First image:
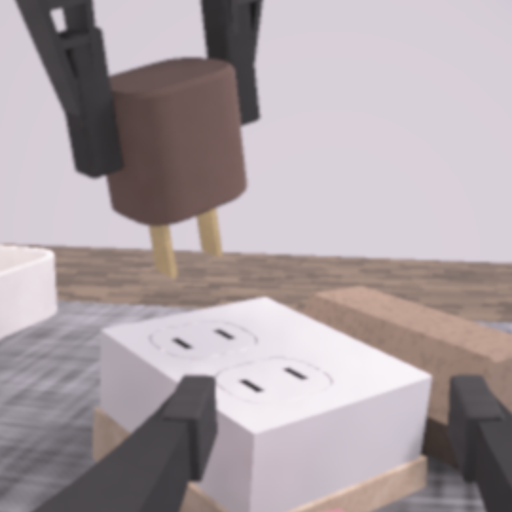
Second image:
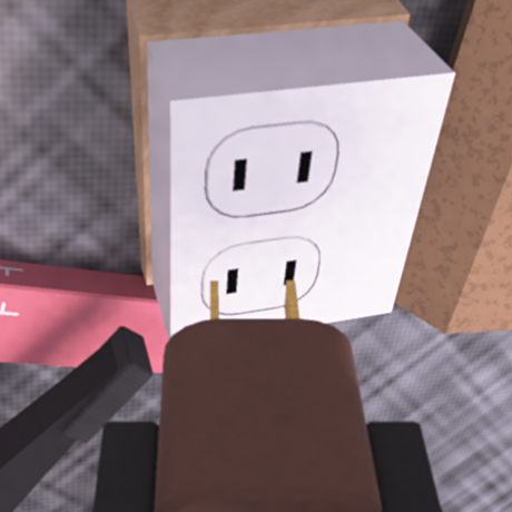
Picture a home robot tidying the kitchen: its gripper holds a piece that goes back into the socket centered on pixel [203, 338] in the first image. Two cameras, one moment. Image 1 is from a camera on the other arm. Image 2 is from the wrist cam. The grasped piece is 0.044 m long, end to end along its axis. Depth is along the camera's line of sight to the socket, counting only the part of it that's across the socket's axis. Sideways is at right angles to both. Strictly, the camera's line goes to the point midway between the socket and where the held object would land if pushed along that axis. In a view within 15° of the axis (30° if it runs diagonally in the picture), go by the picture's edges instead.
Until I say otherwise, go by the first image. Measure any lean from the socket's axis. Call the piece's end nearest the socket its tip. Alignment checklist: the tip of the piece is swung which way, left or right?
right
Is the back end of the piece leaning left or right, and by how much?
Left, 11°
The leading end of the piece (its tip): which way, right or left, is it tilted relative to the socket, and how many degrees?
Right, 11°
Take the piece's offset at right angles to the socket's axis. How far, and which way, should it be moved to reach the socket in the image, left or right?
4.0 mm right
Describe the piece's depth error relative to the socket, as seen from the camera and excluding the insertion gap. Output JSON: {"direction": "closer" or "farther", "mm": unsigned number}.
{"direction": "closer", "mm": 12.1}
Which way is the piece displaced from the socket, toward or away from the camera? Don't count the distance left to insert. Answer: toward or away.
toward
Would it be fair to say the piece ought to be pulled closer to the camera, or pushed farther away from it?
pushed
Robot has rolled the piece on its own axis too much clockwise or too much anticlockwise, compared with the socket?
anticlockwise
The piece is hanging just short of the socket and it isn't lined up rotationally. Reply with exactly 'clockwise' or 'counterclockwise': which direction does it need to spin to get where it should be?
clockwise
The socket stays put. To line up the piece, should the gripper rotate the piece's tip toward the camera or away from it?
Rotate the tip 9° toward the camera.
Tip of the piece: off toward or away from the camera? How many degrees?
Away, 9°
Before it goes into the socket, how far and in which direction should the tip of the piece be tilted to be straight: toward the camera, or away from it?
9° toward the camera
